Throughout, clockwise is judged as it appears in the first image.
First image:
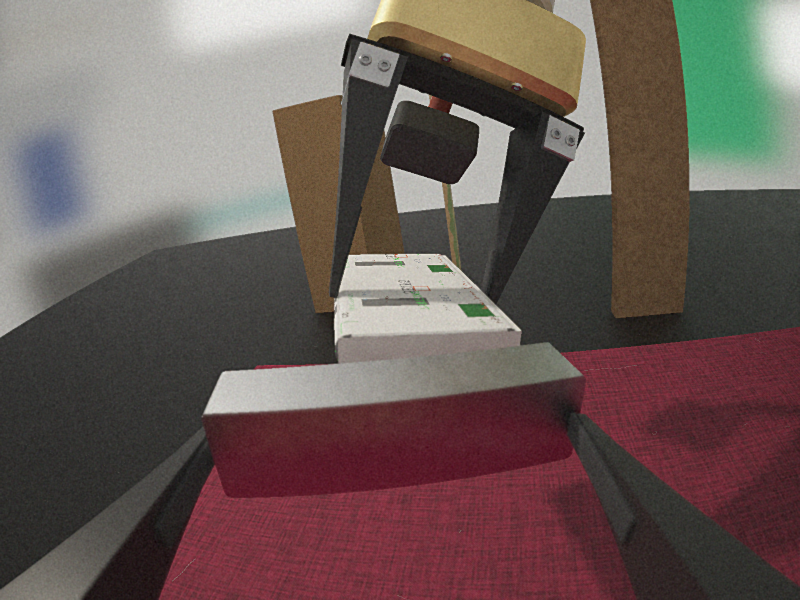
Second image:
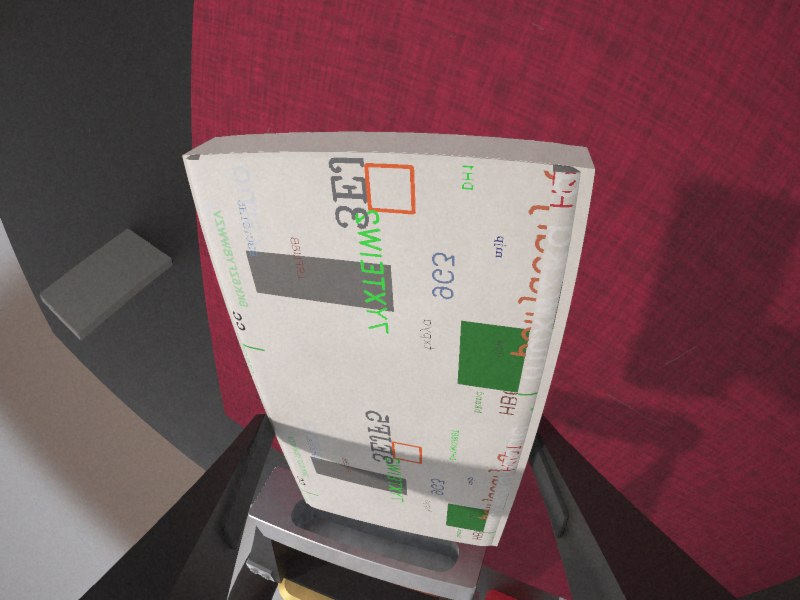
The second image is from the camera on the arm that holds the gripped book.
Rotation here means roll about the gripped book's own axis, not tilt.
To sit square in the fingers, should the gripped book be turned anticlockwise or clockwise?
Clockwise
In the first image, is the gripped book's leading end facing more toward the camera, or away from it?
Toward
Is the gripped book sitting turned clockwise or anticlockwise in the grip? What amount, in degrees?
17.1° anticlockwise
